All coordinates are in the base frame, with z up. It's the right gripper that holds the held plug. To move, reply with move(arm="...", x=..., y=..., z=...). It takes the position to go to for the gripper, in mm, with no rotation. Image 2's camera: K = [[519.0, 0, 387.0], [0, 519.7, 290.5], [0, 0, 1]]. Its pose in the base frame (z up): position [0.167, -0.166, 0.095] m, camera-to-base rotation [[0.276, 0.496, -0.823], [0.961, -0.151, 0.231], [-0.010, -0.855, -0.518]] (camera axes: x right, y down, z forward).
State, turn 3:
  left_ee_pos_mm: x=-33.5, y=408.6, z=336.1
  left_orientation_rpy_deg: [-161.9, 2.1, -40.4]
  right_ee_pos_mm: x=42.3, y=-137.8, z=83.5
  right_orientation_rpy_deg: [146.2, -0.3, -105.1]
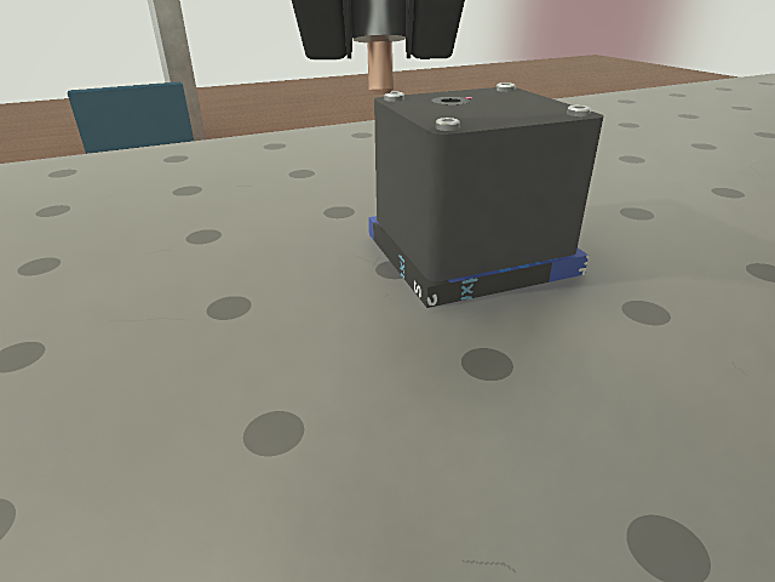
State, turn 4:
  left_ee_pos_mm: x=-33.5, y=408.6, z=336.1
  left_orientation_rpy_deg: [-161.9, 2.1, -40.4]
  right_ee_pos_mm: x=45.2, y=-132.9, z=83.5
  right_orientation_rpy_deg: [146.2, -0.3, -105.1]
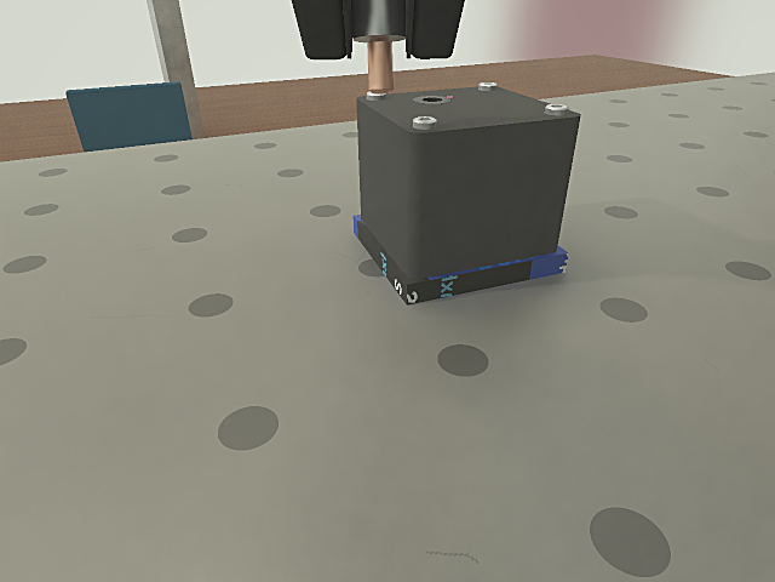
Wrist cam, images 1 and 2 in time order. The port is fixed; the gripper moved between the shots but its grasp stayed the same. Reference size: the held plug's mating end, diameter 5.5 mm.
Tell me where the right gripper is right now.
x=45.2, y=-132.9, z=83.5
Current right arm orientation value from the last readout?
[146.2, -0.3, -105.1]
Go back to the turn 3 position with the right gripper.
move(arm="right", x=42.3, y=-137.8, z=83.5)
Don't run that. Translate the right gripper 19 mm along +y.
move(arm="right", x=45.2, y=-113.9, z=83.5)
